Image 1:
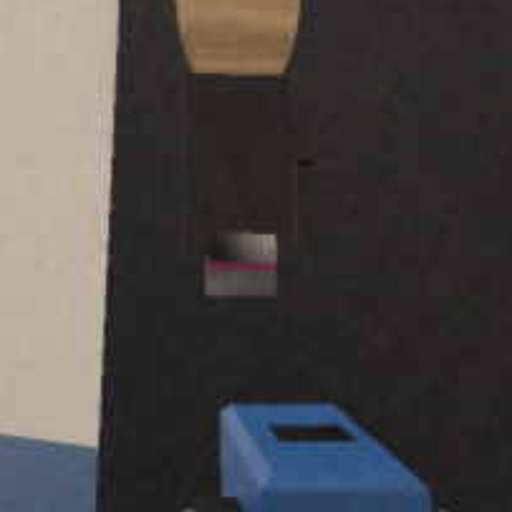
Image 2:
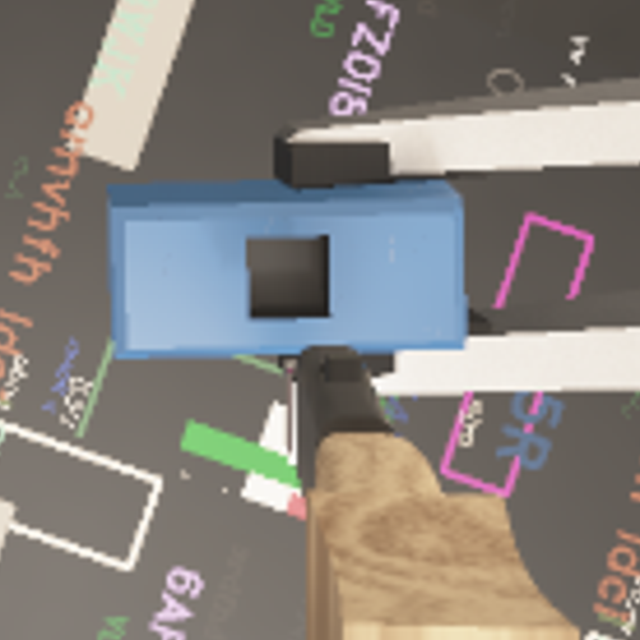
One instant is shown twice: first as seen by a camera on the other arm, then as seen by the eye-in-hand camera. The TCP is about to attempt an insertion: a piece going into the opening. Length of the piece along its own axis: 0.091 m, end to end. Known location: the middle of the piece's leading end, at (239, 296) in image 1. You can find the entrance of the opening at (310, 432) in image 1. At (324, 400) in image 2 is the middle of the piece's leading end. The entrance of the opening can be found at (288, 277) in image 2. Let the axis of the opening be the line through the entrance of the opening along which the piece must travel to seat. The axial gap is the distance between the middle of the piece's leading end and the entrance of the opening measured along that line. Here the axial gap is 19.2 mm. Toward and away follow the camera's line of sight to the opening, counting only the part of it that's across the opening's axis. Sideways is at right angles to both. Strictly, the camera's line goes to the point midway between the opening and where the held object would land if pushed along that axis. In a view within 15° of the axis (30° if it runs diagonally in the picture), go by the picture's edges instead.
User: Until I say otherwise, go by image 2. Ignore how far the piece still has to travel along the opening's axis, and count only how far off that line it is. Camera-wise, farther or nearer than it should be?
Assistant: Farther
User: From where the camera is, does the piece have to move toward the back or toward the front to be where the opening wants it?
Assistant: front
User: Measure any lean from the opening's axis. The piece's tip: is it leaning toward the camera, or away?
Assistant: away
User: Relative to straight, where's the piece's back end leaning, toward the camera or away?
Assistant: It's leaning toward the camera.
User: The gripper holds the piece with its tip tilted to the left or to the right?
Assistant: The tip is tilted to the right.
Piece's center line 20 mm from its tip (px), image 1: (238, 159)
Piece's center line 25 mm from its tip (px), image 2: (349, 473)
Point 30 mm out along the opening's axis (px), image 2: (322, 346)
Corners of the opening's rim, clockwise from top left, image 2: (246, 237), (328, 235), (330, 317), (248, 320)
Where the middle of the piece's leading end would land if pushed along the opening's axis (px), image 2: (302, 352)
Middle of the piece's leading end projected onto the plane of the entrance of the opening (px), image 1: (243, 435)
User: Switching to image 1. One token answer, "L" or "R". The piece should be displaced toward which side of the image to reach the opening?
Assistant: R
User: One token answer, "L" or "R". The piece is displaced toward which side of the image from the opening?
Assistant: L
